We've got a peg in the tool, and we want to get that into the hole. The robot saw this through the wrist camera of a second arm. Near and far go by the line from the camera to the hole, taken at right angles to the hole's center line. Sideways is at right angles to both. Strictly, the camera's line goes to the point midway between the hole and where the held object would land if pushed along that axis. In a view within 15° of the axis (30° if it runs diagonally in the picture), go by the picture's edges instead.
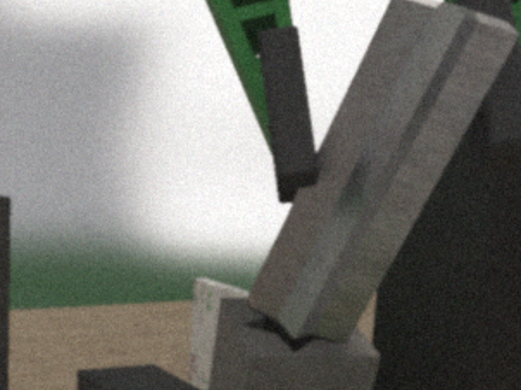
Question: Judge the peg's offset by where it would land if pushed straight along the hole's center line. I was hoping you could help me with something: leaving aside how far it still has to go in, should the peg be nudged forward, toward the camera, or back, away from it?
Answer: back
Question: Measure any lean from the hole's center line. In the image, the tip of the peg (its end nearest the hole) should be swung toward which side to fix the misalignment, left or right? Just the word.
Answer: right
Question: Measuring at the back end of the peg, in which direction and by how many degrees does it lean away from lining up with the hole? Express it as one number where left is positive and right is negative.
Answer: -14.9°
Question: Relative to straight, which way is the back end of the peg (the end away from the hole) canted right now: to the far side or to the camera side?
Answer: Far side
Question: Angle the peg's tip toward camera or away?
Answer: away
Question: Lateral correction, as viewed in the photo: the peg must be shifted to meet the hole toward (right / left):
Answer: Right
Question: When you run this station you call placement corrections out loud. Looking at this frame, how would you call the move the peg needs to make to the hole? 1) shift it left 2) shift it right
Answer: 2
